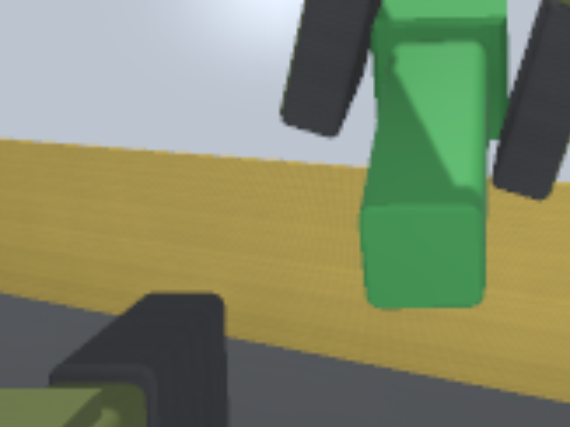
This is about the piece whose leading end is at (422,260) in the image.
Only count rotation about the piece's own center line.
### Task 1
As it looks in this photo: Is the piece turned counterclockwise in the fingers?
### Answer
yes
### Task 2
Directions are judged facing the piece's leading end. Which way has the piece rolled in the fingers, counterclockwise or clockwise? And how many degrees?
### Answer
18° counterclockwise
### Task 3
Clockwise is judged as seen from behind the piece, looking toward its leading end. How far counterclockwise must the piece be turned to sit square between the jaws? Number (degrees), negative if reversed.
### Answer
+18
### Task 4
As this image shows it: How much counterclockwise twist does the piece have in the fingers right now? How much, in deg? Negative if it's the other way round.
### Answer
+18
